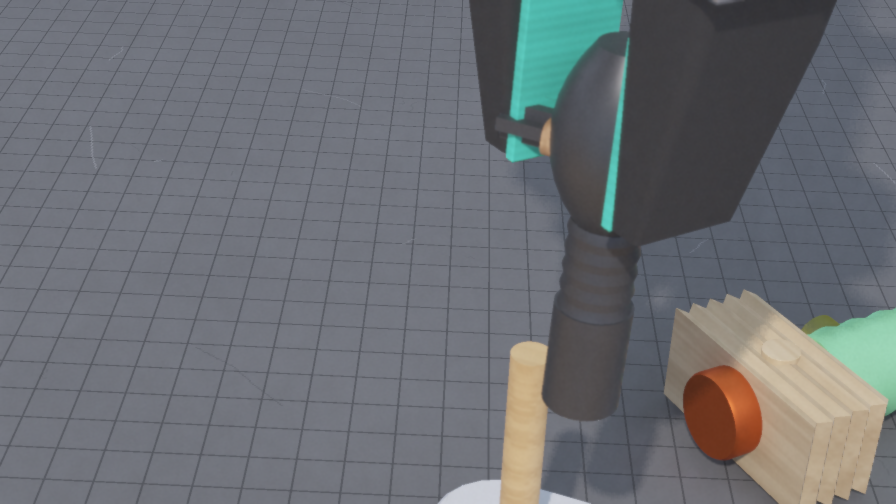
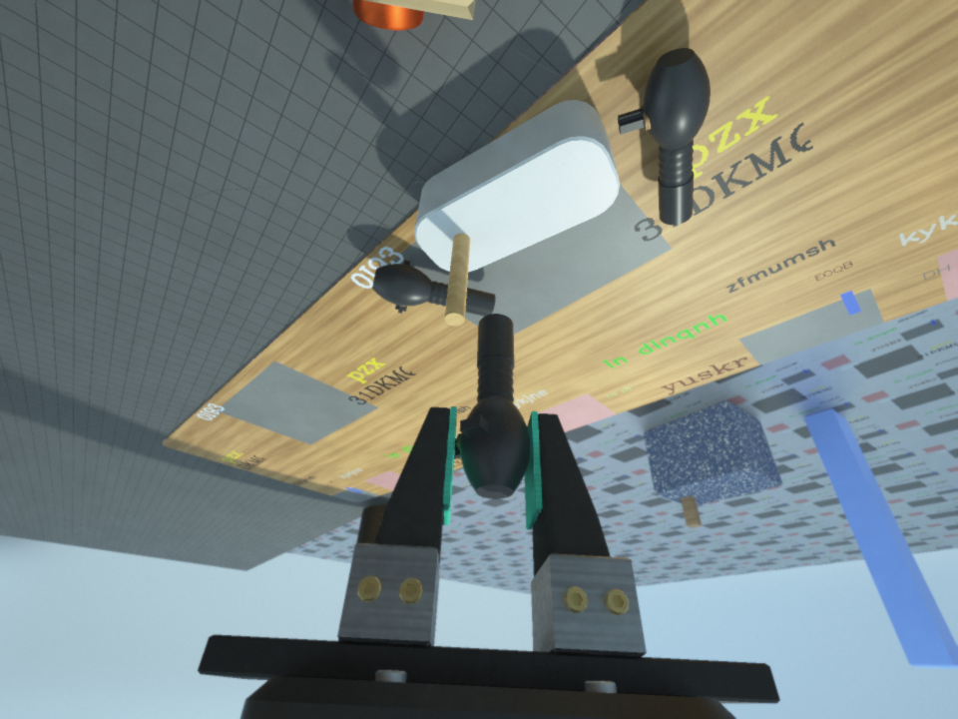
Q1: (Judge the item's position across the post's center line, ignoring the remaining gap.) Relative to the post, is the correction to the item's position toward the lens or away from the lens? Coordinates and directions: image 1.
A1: Away from the lens
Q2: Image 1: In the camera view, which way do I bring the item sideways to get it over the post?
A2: To the left
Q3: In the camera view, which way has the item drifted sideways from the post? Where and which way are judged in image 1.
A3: To the right
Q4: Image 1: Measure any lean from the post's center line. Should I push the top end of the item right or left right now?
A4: Left
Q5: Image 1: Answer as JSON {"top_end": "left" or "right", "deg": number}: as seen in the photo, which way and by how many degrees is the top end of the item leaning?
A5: {"top_end": "right", "deg": 2.2}
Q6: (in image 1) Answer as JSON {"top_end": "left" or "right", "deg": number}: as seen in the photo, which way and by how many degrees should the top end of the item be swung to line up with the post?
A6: {"top_end": "left", "deg": 2.2}
